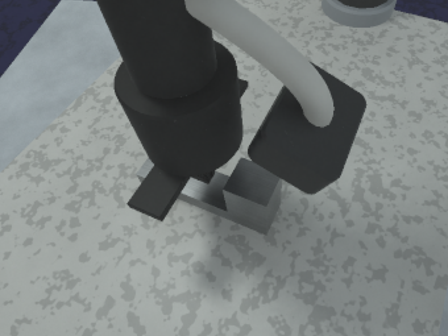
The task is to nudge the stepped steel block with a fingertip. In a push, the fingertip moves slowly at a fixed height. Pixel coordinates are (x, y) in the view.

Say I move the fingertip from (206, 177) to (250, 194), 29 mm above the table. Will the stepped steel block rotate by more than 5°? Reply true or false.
false

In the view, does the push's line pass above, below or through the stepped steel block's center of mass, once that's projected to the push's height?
Through it

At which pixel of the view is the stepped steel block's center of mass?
(224, 190)

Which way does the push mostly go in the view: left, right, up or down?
right
